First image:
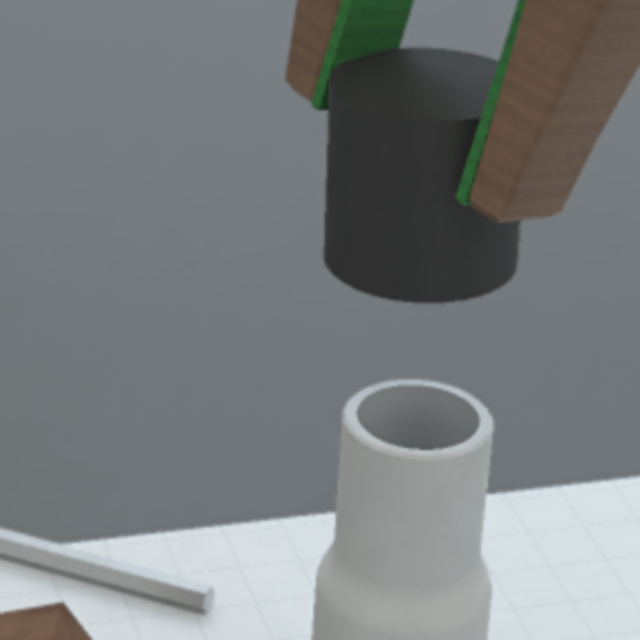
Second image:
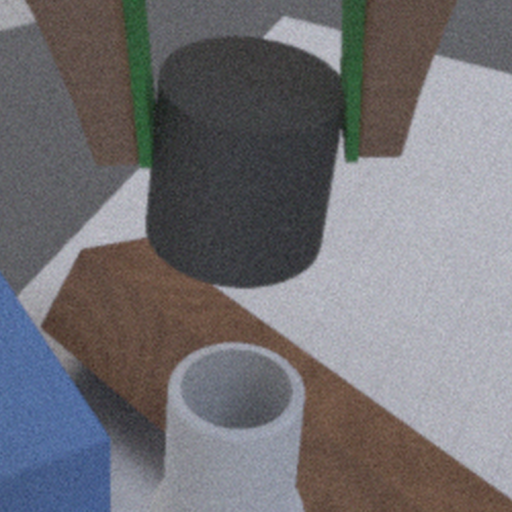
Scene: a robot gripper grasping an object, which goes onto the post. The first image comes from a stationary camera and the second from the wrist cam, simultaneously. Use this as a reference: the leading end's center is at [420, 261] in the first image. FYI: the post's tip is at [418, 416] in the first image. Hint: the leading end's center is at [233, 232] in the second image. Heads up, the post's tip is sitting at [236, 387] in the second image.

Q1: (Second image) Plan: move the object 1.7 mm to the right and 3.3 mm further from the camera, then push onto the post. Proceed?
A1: No. That move goes the wrong way. Swing the object's back end 2.9 degrees to the left, pivoting on its leading end. Move the object 1.7 mm to the right and 3.3 mm nearer to the camera. Then guide it straight on.
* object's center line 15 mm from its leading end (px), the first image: [426, 137]
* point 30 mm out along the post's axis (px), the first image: [438, 185]
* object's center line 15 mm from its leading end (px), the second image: [247, 129]
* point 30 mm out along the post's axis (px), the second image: [250, 196]
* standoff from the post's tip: 22.1 mm
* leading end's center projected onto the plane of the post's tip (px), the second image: [224, 368]
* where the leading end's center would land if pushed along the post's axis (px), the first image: [406, 431]
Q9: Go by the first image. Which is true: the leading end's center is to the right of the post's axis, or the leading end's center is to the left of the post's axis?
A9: left
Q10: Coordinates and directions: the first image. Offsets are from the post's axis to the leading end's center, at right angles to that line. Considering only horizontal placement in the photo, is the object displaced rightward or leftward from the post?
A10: It's displaced leftward.
